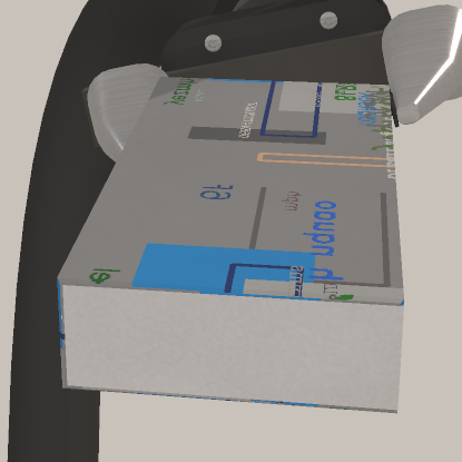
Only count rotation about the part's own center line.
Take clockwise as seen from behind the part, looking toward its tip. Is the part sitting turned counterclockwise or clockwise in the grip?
Counterclockwise
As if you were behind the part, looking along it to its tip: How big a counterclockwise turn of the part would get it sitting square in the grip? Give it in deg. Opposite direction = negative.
-13
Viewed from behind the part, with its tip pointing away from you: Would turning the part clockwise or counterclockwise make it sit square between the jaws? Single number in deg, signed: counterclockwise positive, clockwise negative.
-13
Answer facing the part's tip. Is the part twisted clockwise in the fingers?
Yes
